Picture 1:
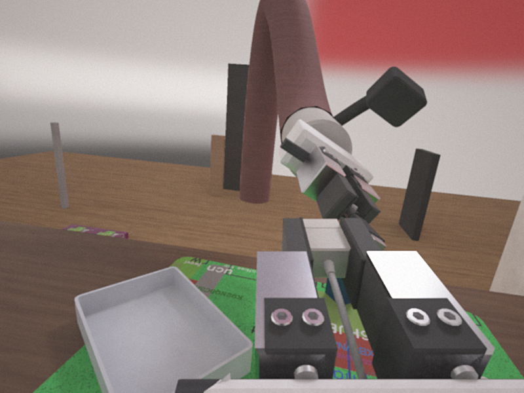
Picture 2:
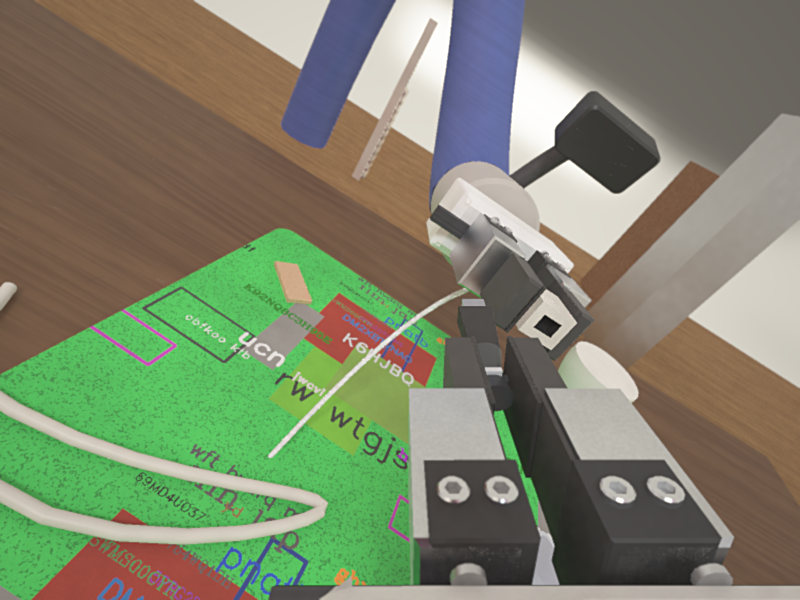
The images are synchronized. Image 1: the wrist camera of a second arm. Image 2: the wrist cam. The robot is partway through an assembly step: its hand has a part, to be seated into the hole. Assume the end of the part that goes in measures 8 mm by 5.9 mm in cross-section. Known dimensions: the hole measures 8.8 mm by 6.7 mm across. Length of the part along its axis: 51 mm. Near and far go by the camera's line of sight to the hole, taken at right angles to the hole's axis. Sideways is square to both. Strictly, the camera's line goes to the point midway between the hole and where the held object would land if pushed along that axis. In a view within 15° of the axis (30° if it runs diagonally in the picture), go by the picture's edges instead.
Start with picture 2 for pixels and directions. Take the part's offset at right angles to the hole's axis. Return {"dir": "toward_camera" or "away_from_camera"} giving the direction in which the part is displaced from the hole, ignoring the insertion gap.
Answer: {"dir": "toward_camera"}

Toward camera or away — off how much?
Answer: 22 mm toward the camera.

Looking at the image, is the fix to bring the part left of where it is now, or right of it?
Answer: The fix is to bring it right.

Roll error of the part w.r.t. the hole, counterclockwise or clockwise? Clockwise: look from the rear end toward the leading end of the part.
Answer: Counterclockwise

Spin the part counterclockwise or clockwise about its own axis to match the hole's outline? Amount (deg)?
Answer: 33.4° clockwise

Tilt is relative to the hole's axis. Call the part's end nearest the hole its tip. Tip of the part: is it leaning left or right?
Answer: Right.

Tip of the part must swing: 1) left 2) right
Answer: 1

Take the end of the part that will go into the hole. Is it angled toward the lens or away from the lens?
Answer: Toward the lens

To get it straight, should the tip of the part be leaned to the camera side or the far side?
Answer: Lean it 3.4° to the far side.

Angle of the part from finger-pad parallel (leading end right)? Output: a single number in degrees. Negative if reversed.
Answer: 1.0
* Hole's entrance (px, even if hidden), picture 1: (317, 232)
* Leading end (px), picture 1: (377, 247)
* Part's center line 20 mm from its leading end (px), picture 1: (362, 228)
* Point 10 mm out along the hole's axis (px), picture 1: (314, 222)
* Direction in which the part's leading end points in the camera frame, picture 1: [0.03, 0.36, -0.93]
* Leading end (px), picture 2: (472, 305)
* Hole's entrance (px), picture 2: (547, 326)
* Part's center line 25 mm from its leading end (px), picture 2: (481, 344)
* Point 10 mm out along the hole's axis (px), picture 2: (555, 339)
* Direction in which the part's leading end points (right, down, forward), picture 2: [0.02, -0.50, 0.87]
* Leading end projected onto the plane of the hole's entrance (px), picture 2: (471, 305)
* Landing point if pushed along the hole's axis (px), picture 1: (377, 247)

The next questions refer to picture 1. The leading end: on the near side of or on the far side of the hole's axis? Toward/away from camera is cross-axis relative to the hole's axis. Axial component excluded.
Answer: Far side

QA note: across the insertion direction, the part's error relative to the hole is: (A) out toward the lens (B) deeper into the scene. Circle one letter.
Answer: B
